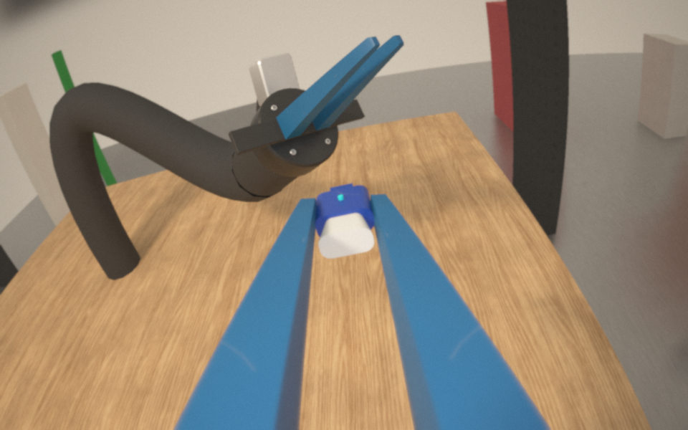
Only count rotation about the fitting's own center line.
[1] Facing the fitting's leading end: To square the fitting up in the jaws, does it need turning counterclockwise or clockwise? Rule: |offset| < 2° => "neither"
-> counterclockwise
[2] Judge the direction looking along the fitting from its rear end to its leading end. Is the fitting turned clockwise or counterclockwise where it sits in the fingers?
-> counterclockwise
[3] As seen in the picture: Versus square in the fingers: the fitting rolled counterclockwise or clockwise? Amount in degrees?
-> counterclockwise, 9°
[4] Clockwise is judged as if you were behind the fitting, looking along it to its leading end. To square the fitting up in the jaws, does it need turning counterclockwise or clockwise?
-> clockwise
